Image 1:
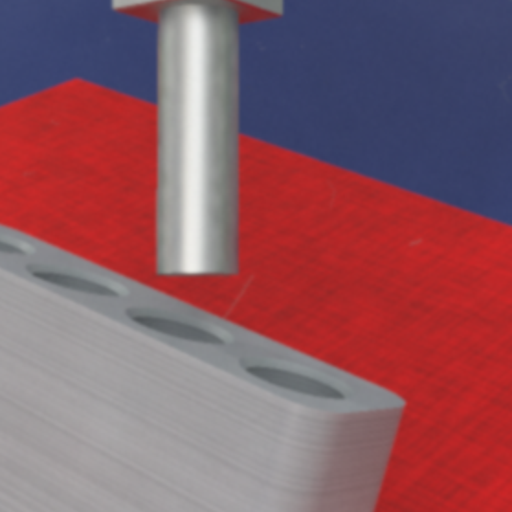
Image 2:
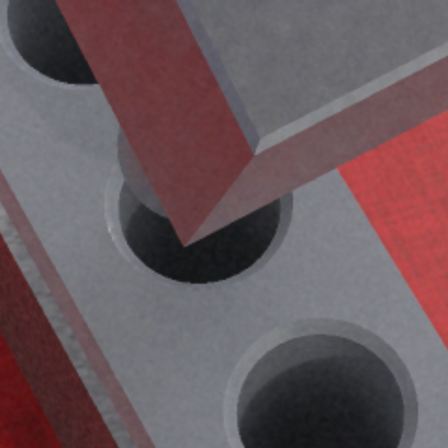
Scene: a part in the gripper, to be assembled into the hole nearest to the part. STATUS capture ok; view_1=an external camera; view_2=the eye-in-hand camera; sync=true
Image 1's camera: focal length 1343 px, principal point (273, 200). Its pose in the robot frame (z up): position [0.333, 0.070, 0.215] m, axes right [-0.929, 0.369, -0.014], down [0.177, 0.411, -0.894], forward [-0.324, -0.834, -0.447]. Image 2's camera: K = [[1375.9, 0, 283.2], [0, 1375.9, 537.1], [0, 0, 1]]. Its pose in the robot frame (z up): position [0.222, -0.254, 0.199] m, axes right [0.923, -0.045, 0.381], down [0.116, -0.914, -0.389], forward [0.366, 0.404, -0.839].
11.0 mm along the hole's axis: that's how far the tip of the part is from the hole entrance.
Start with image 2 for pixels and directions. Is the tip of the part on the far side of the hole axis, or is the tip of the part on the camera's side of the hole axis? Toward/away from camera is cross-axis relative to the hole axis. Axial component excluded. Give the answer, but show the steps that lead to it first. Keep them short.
Image 2: tip at (189, 149), hole at (198, 201)
Image 1: tip at (197, 274), hole at (180, 325)
Let g be the gap along the axis, d the offset away from image 2's camera, and s the offset to the right in image 2
s ≈ -0.2 mm
In image 2 it looks 5.8 mm out along the axis: 0.43 g + 0.9 d = 5.8
In image 1 it looks 10.6 mm out along the axis: 0.98 g - 0.18 d - 0.11 s = 10.6
Solving: g = 11.0 mm, d = 1.2 mm
Final answer: Far side
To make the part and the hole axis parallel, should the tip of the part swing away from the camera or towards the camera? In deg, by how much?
18° towards
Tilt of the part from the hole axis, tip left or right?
Left
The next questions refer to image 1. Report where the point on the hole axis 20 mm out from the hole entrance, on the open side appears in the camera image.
(205, 229)
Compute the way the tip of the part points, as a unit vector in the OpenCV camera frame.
[0.00, 0.99, -0.10]
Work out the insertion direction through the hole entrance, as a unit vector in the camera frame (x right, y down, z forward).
[-0.26, 0.96, 0.10]
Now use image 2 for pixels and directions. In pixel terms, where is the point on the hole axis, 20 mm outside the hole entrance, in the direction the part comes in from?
(187, 118)
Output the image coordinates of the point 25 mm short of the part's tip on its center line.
(212, 102)
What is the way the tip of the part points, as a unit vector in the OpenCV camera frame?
[-0.15, -0.10, 0.98]
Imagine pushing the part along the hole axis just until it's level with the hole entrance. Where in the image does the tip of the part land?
(195, 192)
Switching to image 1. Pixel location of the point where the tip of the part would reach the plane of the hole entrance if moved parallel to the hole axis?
(183, 327)
